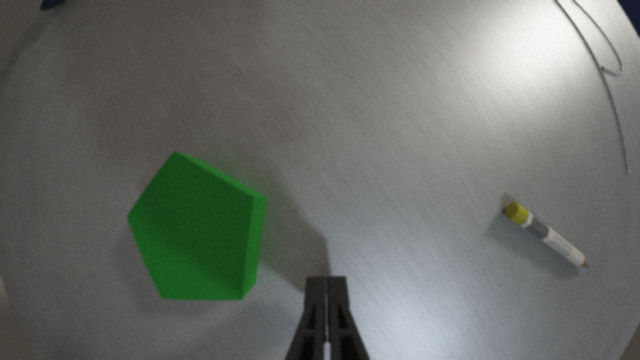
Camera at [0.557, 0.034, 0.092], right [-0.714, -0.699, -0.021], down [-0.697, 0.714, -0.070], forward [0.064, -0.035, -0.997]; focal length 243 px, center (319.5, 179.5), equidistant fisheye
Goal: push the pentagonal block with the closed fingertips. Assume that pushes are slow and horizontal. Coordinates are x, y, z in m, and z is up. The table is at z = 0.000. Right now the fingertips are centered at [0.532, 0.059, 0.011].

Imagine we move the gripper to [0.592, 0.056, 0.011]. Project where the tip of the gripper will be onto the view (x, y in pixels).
[213, 170]

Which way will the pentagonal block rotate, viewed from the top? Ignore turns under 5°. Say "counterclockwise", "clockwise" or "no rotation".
counterclockwise

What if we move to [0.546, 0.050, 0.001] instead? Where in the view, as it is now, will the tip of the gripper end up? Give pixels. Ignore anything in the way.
[317, 247]

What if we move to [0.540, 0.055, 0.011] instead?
[319, 276]
